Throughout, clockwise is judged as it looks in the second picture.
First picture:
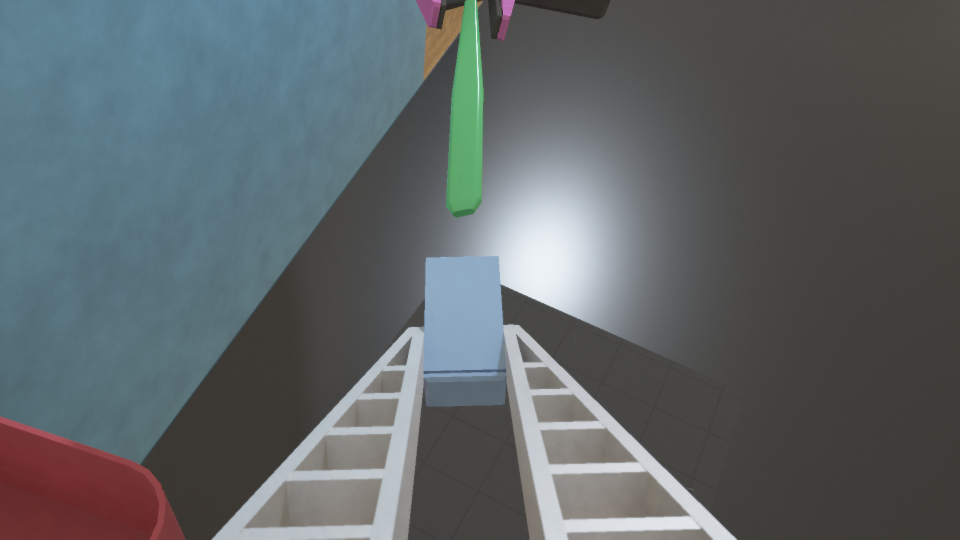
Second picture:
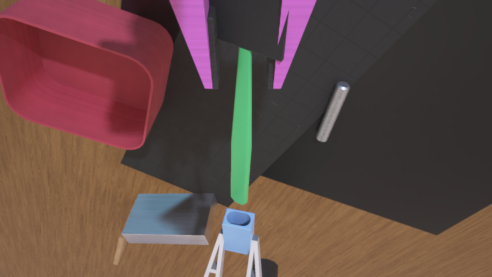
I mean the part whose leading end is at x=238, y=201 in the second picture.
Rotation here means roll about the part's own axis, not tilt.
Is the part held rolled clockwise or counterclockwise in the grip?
Clockwise
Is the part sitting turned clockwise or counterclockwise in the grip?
Clockwise
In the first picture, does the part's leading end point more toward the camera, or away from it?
Toward
